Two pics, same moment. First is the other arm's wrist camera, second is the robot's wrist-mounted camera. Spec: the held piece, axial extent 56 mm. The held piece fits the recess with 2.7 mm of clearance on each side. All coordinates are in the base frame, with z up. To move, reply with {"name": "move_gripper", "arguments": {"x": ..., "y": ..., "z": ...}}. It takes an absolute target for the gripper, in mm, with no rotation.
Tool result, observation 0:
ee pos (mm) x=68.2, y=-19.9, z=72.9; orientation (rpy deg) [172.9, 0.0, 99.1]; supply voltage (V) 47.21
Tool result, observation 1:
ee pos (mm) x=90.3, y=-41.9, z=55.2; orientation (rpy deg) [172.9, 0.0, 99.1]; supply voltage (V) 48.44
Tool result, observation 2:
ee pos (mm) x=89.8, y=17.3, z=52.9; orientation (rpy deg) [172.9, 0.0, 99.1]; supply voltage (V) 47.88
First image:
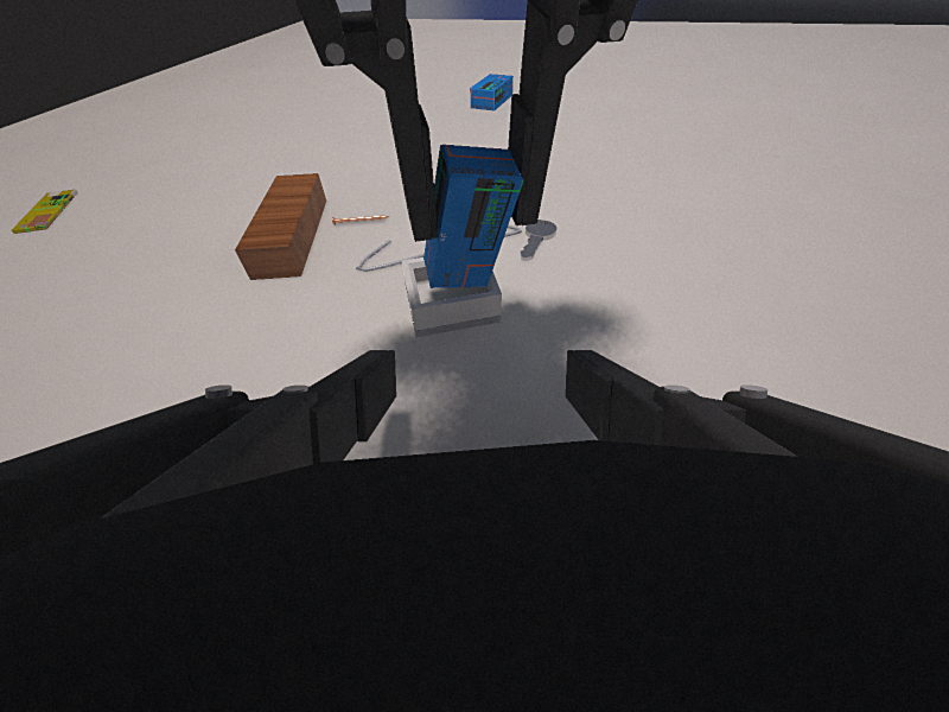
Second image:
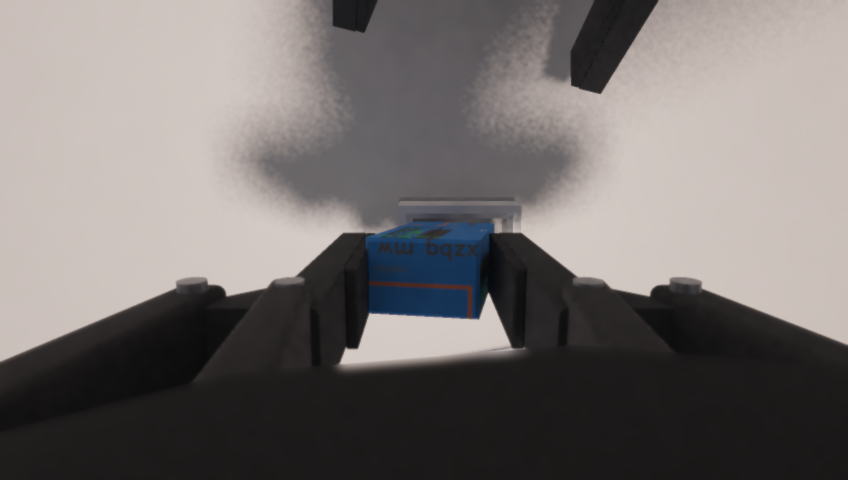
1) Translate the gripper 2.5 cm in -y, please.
{"name": "move_gripper", "arguments": {"x": 89.8, "y": -7.7, "z": 52.9}}

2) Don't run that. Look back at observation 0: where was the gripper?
x=68.2, y=-19.9, z=72.9
